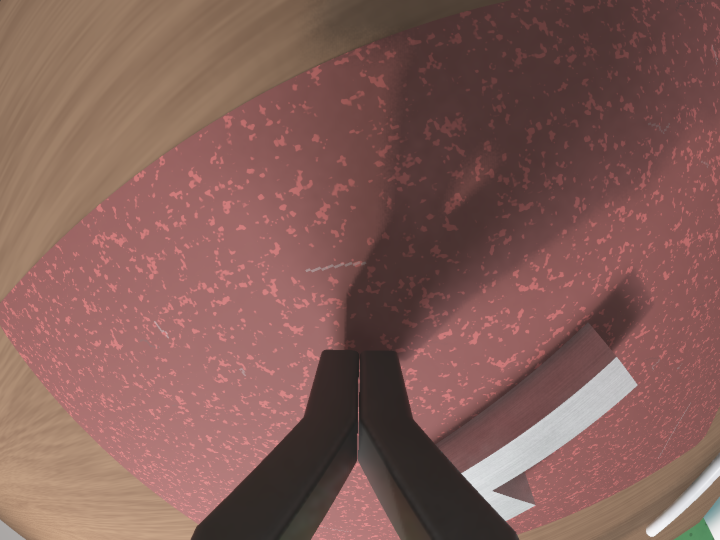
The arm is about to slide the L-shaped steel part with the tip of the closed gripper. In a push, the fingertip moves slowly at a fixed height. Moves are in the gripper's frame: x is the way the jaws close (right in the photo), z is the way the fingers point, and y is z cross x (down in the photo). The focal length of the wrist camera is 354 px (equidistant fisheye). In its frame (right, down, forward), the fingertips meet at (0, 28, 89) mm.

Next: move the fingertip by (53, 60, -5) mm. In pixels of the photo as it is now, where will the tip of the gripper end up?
(492, 482)

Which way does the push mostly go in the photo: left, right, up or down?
right

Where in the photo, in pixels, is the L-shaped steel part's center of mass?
(506, 455)

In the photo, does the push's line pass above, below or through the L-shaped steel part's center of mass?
Below it

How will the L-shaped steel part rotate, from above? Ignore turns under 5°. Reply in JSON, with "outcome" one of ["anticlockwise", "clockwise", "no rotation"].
{"outcome": "anticlockwise"}
